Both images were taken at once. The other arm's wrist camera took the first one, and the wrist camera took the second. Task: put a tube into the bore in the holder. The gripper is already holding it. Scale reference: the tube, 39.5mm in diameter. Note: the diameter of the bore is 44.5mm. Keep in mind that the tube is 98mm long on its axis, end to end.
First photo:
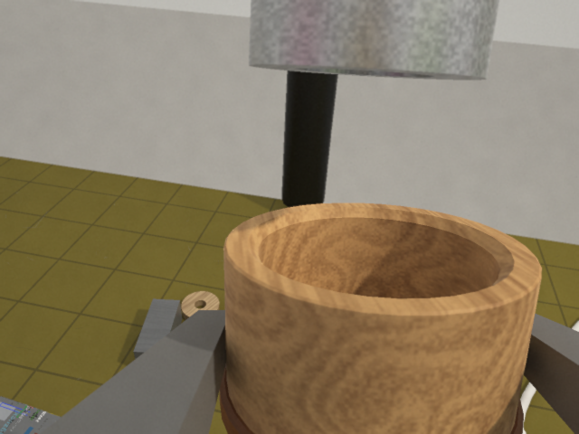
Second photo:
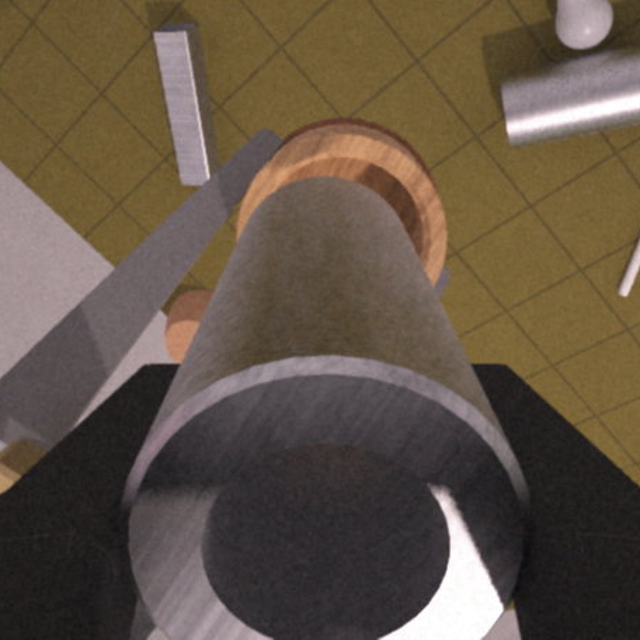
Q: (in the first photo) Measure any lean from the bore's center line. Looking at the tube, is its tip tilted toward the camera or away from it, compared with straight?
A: toward

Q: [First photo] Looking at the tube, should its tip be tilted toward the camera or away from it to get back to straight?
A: away

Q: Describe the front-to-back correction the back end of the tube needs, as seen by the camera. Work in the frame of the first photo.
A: Leaning toward the camera

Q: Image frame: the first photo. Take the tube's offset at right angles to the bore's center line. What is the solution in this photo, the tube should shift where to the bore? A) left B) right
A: B

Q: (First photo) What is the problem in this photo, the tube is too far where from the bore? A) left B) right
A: A

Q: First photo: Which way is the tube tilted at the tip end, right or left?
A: Left
